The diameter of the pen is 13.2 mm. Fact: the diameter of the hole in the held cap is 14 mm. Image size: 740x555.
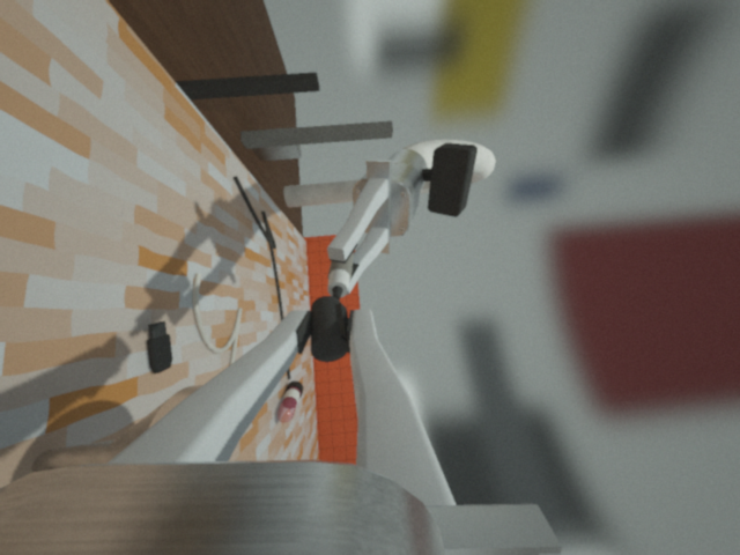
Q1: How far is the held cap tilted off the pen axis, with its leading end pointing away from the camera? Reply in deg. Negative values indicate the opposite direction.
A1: 3

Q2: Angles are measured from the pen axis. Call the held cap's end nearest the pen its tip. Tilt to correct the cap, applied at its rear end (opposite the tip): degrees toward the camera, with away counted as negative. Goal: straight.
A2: -3°

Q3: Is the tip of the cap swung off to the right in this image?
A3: No.

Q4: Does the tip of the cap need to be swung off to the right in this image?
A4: Yes.

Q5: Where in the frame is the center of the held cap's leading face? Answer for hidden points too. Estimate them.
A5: (326, 307)

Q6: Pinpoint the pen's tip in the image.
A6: (336, 299)

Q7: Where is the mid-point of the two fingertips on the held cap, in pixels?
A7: (331, 320)

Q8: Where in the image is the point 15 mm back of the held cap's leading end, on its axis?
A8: (328, 326)

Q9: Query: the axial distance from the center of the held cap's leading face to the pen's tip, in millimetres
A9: 6

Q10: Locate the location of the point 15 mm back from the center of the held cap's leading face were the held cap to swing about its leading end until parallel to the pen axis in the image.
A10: (322, 327)

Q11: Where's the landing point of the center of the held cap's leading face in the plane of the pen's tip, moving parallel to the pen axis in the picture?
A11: (328, 300)
